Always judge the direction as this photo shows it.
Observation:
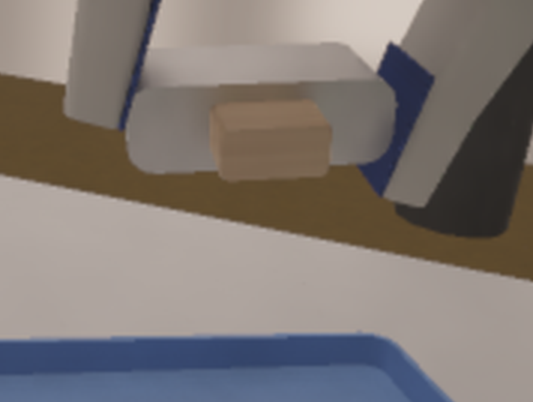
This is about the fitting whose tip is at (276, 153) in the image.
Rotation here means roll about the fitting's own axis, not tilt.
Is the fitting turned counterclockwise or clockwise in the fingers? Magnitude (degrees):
counterclockwise, 18 degrees

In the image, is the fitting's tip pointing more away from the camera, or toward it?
toward

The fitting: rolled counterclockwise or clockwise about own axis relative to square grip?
counterclockwise
